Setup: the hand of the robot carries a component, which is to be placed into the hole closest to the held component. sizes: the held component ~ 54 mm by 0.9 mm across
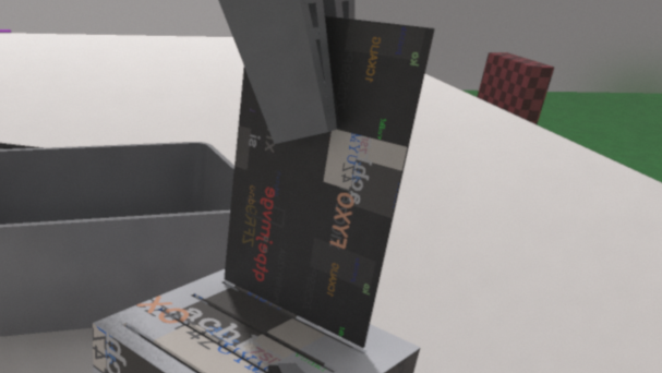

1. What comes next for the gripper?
It's lined up and straight, so push it straight in.
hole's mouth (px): [287, 313]
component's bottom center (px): [288, 310]
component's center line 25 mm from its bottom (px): [299, 238]
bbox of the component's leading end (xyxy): [226, 280, 360, 346]
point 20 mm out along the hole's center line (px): [296, 256]
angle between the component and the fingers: 23°
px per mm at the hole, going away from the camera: 1.6
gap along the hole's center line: 1.0 mm
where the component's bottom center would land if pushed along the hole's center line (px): [287, 313]
